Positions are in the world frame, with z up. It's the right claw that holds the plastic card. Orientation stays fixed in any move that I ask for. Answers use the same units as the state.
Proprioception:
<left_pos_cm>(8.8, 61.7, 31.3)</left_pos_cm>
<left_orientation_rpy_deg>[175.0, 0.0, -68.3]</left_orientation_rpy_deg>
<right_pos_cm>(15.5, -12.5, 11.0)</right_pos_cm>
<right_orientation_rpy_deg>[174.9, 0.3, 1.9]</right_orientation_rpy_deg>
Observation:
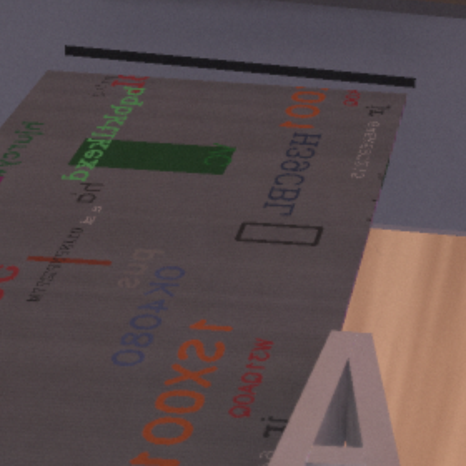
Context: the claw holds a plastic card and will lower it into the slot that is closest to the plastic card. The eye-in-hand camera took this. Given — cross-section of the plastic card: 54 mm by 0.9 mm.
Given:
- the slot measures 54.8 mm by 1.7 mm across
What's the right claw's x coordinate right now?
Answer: 15.5 cm
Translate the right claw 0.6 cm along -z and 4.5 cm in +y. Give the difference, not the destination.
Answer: (0.0, 4.5, -0.6)
